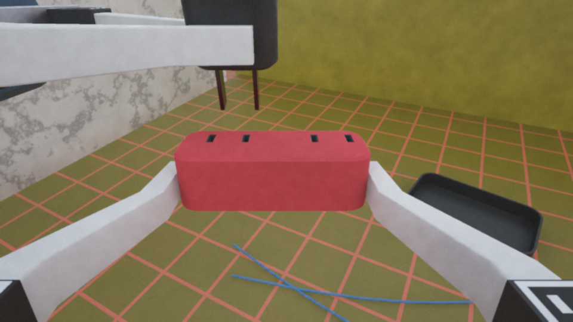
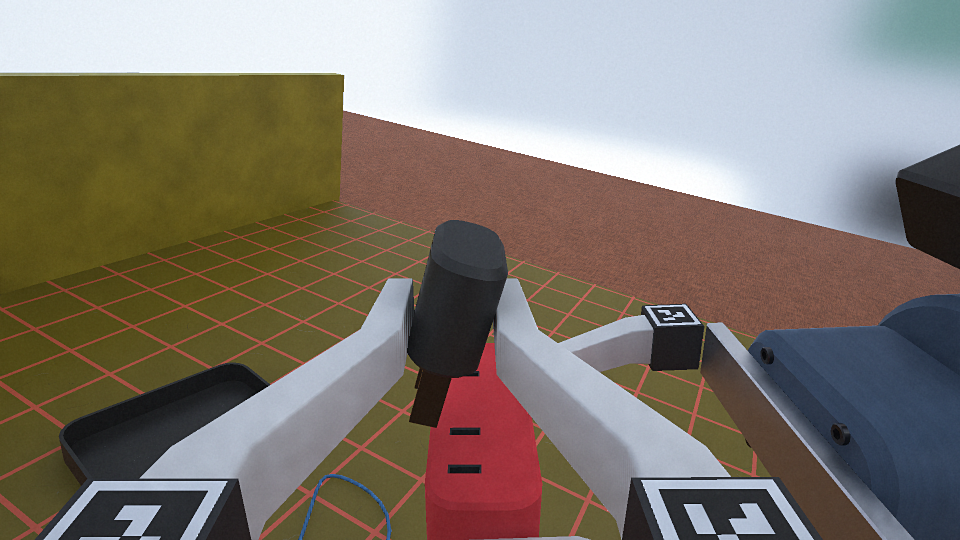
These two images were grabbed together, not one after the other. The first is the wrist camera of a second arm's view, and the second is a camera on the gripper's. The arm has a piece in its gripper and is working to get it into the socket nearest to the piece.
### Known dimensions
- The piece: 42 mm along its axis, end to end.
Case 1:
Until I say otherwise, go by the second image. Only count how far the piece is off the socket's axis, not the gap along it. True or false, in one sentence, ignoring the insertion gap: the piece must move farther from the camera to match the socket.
False, it must not move farther from the camera.
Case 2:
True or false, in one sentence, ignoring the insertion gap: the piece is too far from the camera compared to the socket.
True, it is too far from the camera.
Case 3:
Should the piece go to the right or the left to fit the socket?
It should go to the right.
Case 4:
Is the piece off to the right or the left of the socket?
It's off to the left.
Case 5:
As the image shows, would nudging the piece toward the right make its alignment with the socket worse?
No
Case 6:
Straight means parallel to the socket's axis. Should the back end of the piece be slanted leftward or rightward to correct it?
It should be slanted leftward.
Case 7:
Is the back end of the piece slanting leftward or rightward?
It slants rightward.
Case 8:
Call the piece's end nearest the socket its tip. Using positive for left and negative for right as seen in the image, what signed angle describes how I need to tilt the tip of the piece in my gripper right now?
-15°
